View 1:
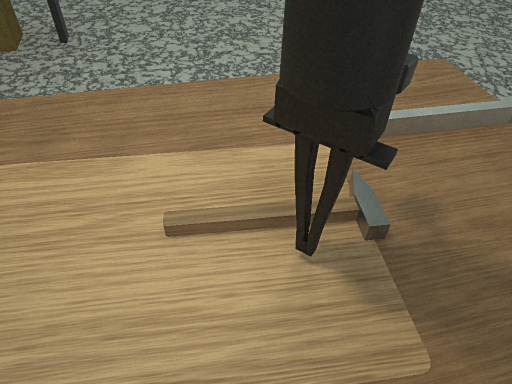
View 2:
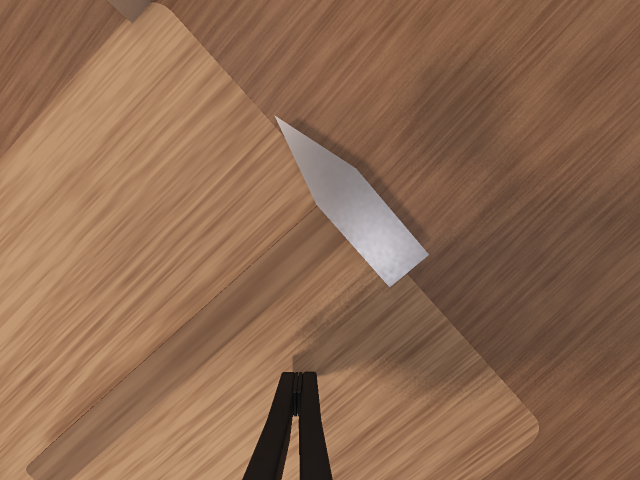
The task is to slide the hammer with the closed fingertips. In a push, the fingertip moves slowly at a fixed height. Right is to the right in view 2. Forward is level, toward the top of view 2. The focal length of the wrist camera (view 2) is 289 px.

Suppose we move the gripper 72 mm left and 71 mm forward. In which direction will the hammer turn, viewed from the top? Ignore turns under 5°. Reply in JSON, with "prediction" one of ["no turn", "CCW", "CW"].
{"prediction": "CW"}
